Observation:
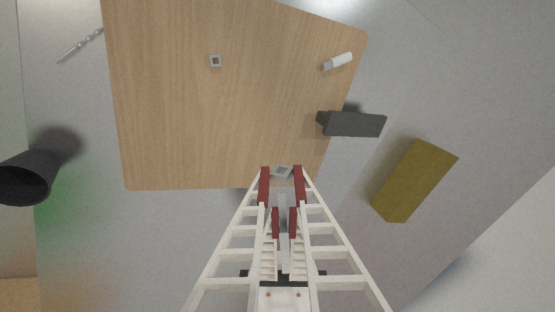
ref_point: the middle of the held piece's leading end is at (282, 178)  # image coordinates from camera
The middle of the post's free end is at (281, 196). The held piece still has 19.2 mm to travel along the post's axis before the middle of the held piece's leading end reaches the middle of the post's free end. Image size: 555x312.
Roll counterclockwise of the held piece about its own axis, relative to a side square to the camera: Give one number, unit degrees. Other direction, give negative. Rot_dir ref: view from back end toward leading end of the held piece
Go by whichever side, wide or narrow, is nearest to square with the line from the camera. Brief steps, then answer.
Across its leading end, its midline runs from (274, 176) to (291, 179)
Square to the camera, that would run from (273, 179) to (292, 176)
So it's rolled about 30° clockwise
=> -30
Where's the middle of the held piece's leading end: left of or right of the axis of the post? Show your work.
Leading end at (282, 178), post at (281, 196)
Gap along the axis ≈ 19.2 mm
Pushed straight on, it lands at (283, 195)
Its miss has a component of 2.2 px right
Scale that way ≈ 1.21 px/mm
Offset = 2.2 / 1.21 = 1.8 mm
=> right
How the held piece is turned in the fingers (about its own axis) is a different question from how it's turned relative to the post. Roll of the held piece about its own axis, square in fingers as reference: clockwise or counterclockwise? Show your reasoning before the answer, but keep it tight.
Across its leading end, its midline runs from (274, 176) to (291, 179)
Square in the fingers, that would run from (273, 179) to (292, 177)
So it's rolled about 25° clockwise
=> clockwise
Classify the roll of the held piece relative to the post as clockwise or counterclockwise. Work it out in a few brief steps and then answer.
Across its leading end, its midline runs from (274, 176) to (291, 179)
Matched to the post, that would run from (273, 179) to (292, 177)
So it's rolled about 25° clockwise
=> clockwise
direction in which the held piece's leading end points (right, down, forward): [0.14, 0.85, 0.51]
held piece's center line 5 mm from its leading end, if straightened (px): (282, 173)
